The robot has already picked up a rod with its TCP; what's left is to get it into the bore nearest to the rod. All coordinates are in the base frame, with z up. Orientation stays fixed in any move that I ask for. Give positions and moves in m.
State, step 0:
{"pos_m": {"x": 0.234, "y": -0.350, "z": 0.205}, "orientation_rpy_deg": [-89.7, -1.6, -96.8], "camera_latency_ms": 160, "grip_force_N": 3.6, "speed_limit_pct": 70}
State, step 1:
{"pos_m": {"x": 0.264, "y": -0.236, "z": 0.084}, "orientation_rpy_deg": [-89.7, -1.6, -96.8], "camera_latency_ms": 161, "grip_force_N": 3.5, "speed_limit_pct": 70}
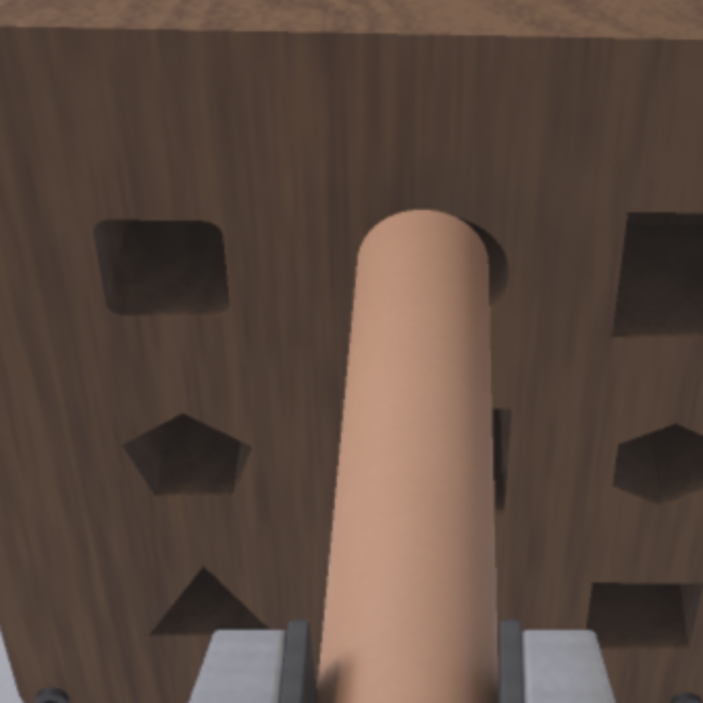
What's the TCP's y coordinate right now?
-0.236
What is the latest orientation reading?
[-89.7, -1.6, -96.8]
